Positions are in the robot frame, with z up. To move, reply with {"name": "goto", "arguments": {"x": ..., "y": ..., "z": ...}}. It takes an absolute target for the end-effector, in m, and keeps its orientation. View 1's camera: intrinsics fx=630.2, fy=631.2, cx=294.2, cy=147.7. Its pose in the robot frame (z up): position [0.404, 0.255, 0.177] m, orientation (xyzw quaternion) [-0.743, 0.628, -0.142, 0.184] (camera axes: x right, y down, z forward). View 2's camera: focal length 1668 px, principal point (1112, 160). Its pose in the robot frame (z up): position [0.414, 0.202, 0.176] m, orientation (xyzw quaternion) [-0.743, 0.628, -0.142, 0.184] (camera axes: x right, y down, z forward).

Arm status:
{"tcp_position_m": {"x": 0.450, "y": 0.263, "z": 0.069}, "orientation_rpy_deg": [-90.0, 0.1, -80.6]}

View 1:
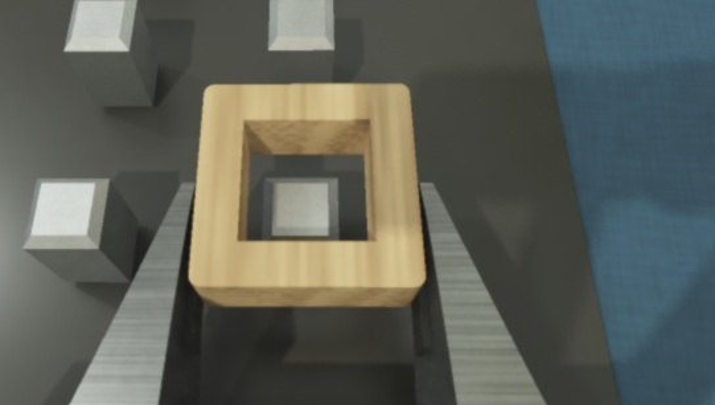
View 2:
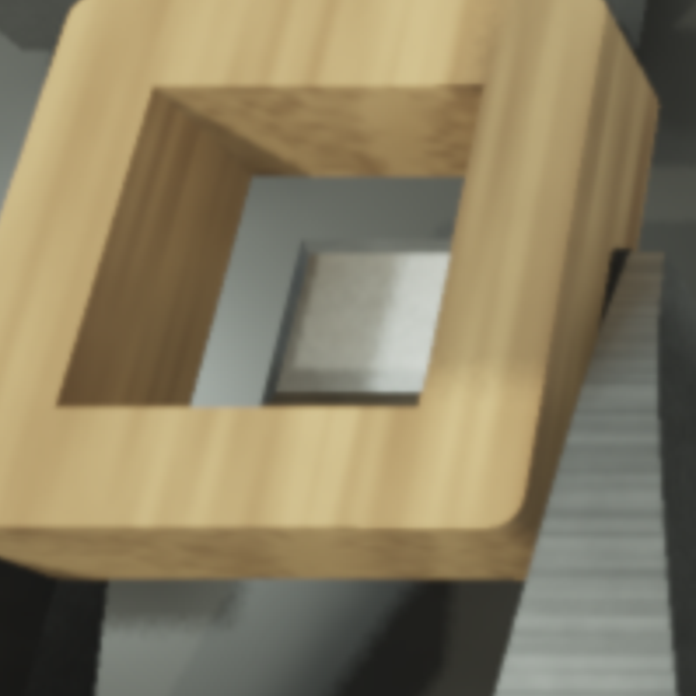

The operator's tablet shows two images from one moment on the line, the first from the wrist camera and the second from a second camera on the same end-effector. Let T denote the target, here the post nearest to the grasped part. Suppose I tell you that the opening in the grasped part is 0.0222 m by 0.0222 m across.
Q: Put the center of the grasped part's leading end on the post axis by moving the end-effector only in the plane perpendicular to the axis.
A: {"name": "goto", "arguments": {"x": 0.450, "y": 0.264, "z": 0.069}}
